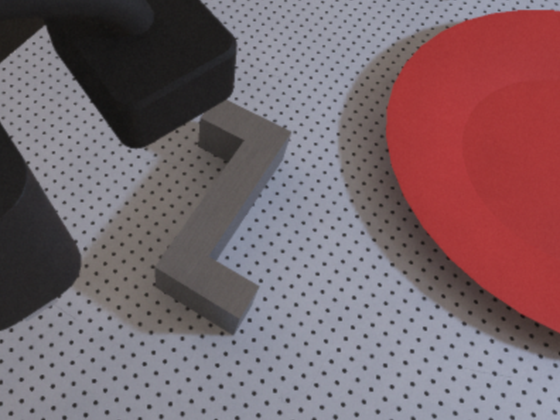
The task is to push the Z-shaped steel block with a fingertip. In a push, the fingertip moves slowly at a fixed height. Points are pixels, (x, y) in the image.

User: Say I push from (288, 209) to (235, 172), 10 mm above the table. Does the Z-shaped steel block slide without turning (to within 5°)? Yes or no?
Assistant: No
